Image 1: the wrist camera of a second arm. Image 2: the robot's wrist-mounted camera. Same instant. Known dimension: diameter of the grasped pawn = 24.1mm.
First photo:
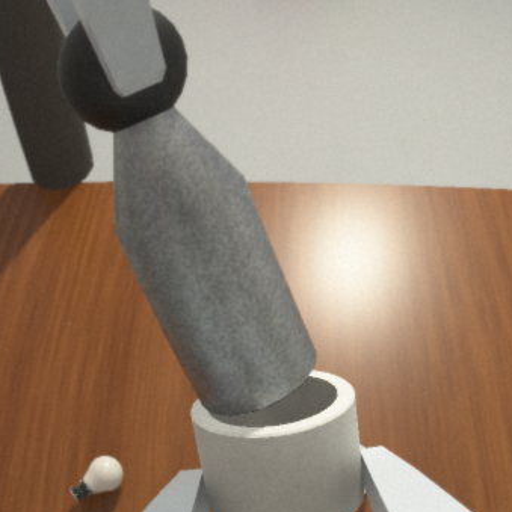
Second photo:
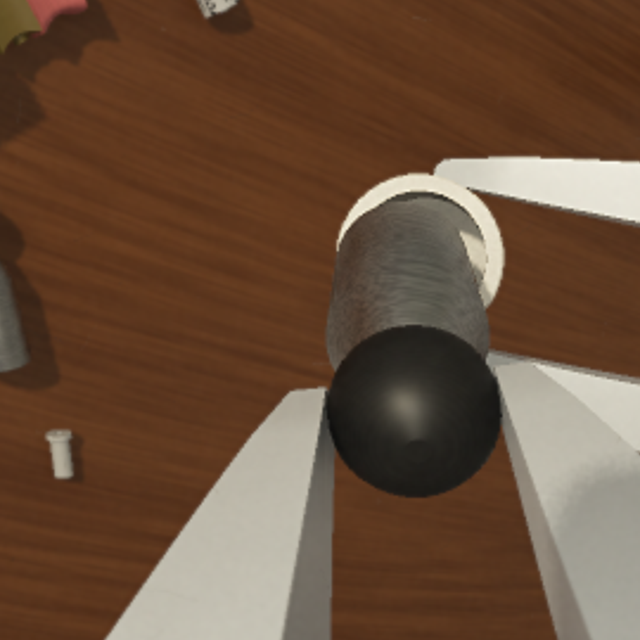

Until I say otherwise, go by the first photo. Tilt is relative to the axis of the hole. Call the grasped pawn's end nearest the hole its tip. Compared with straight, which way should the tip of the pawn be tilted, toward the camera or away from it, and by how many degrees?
Toward the camera, 9°

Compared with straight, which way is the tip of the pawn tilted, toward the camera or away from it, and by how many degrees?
Away from the camera, 9°

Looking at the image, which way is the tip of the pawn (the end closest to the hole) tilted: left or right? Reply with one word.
right

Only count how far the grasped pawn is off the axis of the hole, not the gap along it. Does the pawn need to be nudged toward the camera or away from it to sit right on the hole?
Toward it

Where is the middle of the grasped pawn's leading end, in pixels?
(258, 376)

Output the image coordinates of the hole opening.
(272, 398)

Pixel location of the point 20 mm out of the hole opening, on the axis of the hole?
(258, 295)

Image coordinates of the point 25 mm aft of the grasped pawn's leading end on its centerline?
(204, 261)

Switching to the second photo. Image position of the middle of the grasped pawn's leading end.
(402, 265)

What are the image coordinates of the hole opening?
(419, 257)

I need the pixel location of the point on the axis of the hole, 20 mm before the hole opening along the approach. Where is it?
(411, 256)

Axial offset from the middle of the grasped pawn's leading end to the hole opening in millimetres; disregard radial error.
3.7 mm

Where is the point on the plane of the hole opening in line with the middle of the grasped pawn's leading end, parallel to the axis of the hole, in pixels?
(403, 265)

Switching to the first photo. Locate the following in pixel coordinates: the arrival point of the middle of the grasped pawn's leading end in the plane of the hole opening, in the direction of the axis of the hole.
(261, 394)

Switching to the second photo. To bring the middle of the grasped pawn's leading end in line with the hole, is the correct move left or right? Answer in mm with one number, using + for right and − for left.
2.9
